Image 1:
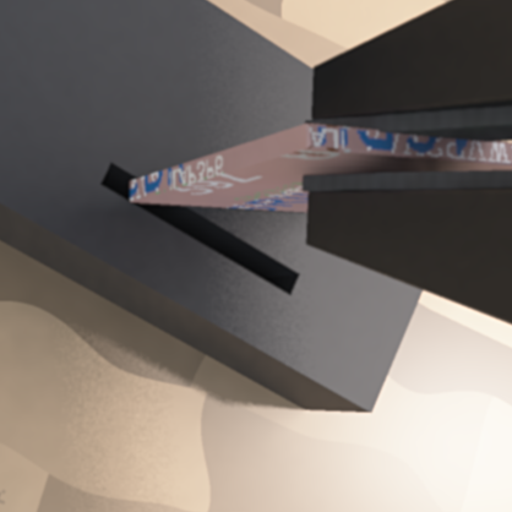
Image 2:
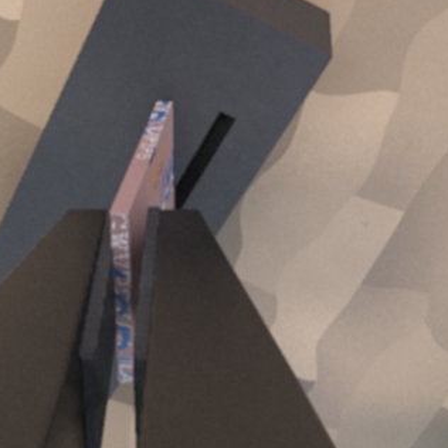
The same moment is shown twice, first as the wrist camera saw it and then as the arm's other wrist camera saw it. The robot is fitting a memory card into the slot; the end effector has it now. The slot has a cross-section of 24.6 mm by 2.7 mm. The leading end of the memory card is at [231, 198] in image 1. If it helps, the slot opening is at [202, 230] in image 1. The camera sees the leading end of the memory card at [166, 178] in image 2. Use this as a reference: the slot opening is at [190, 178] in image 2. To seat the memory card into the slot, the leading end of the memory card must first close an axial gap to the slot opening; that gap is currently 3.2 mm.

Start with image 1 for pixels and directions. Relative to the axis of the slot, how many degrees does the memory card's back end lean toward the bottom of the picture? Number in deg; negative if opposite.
-1
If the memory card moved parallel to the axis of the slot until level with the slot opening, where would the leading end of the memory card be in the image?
[218, 201]
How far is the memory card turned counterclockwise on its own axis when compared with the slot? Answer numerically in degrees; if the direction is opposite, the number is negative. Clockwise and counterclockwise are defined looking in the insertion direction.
27
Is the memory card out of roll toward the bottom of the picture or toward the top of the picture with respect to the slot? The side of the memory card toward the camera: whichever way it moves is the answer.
down
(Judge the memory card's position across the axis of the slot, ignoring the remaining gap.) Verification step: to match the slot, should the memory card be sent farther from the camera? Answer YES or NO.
NO
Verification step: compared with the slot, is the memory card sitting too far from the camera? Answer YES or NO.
YES
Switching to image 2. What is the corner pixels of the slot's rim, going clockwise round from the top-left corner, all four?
[219, 110], [236, 118], [163, 239], [147, 232]
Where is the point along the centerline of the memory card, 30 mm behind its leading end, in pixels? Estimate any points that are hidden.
[126, 293]
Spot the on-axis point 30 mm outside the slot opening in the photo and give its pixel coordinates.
[166, 309]
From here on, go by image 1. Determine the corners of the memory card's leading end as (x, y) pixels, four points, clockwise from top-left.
[129, 181], [326, 194], [327, 213], [129, 202]
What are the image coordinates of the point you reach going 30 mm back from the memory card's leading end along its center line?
[409, 149]
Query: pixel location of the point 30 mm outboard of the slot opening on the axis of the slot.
[345, 200]
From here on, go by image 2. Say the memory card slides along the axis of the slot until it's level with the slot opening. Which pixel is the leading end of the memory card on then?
[168, 166]
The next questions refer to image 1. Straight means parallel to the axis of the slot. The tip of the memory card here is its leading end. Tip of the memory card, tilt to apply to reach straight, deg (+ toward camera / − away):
-6°
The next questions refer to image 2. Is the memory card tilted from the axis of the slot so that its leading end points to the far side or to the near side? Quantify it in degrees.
far side, 5°
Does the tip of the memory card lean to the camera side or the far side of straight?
It leans to the far side, by 5°.
